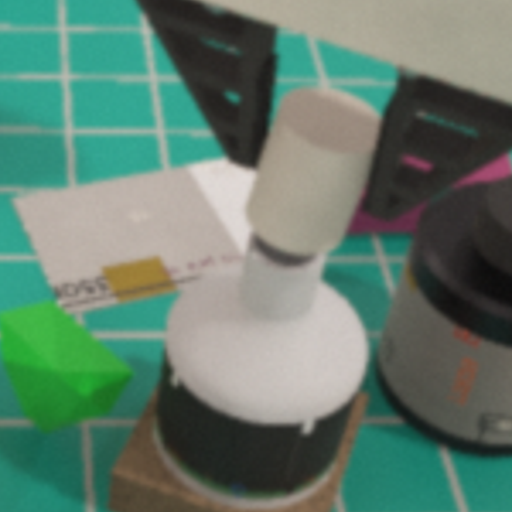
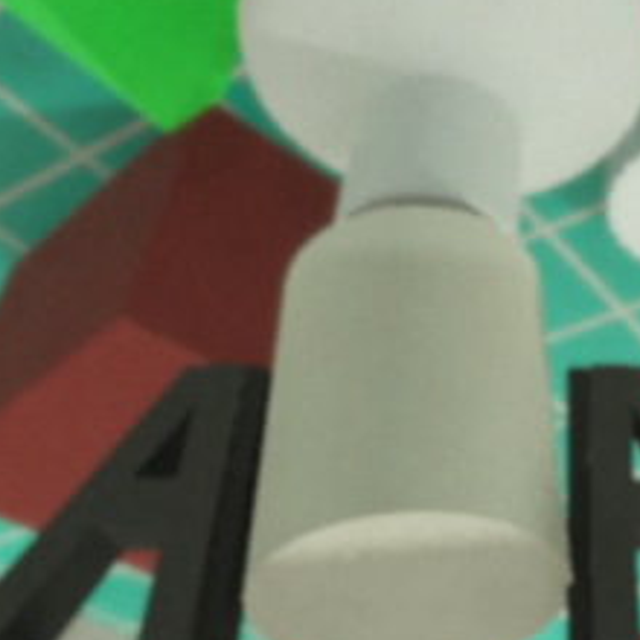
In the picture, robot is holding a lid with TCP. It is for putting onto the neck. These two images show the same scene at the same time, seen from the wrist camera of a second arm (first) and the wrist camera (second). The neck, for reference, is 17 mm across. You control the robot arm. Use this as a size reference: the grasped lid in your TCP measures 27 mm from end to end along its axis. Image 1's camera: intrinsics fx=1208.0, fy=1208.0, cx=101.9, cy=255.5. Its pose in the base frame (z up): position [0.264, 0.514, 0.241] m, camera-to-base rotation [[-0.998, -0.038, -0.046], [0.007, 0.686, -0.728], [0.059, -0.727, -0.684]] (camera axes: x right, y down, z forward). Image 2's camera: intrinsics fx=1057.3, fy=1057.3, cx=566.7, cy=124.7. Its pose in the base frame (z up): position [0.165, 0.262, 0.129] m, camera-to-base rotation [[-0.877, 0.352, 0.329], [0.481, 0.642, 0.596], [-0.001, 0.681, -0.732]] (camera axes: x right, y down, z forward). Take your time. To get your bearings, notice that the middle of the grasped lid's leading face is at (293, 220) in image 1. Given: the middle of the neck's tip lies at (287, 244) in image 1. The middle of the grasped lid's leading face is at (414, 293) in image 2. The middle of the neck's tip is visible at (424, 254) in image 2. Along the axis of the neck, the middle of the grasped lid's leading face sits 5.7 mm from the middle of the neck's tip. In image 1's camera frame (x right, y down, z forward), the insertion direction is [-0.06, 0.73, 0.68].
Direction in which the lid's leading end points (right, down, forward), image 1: [-0.18, 0.72, 0.67]
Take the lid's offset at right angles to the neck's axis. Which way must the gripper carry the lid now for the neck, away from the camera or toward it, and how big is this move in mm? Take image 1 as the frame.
Toward the camera, 1 mm.
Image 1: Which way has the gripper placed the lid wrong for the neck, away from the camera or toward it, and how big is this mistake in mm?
Away from the camera, 1 mm.
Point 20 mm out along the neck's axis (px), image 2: (398, 450)
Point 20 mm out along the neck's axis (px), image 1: (303, 172)
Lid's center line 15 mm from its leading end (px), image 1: (314, 167)
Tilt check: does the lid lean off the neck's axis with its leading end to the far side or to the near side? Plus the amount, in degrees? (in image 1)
2° to the near side
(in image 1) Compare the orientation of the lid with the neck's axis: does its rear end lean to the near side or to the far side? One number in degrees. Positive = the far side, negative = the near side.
2
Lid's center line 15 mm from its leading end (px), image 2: (412, 441)
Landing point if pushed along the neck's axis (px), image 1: (289, 240)
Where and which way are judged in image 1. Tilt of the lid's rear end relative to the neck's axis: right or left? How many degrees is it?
6° right
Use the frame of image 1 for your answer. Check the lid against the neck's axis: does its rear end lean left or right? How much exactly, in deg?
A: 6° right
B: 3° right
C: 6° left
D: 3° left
A
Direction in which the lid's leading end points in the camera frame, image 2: [-0.10, -0.64, 0.77]
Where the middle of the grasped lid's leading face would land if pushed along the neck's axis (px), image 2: (421, 243)
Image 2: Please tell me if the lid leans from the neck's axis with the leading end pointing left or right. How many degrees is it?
5° left
